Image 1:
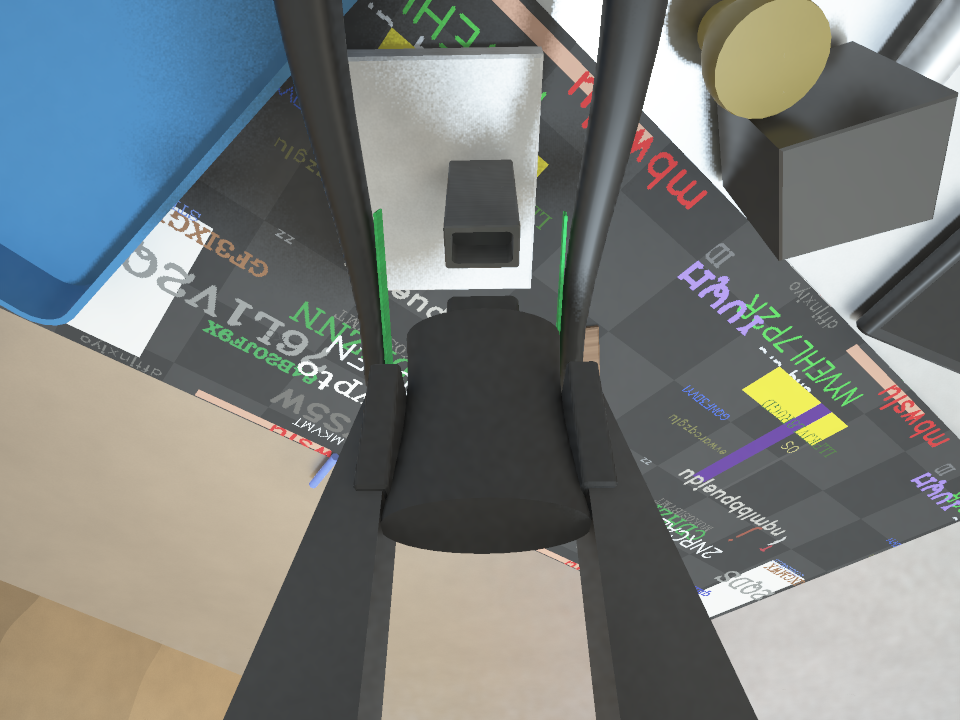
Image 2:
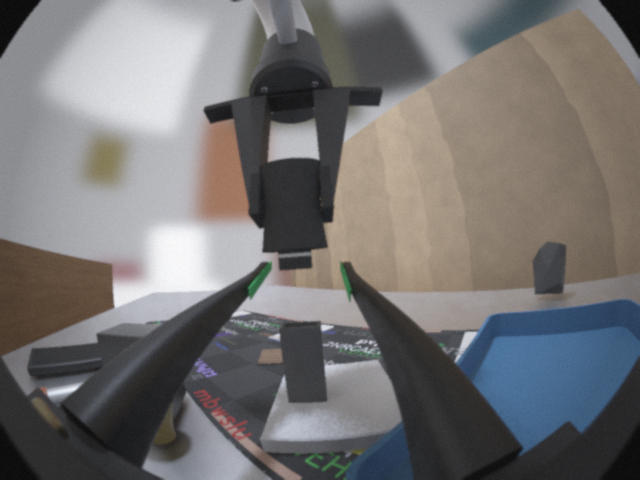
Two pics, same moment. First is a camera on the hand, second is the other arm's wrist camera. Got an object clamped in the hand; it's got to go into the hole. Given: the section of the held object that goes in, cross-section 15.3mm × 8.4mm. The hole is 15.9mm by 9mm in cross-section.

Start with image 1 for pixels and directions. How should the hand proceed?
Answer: It's lined up and straight, so slide it straight in.
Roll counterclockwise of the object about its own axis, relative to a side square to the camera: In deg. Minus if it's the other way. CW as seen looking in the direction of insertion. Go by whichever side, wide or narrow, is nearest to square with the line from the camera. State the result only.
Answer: 0
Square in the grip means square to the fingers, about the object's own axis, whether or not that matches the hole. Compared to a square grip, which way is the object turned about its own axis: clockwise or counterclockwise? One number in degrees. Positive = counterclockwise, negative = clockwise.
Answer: 0
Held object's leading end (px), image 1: (482, 311)
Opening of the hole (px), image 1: (482, 248)
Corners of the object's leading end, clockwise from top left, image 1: (448, 296), (516, 295), (515, 325), (450, 326)
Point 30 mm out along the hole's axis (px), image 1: (483, 321)
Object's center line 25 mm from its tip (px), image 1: (484, 392)
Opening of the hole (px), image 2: (300, 324)
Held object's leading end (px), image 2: (296, 269)
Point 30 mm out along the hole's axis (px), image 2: (295, 261)
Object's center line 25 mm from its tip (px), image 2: (292, 217)
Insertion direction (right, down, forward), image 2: [0.08, 0.99, -0.13]
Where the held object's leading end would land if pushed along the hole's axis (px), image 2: (300, 324)
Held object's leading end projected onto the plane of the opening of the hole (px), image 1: (482, 248)
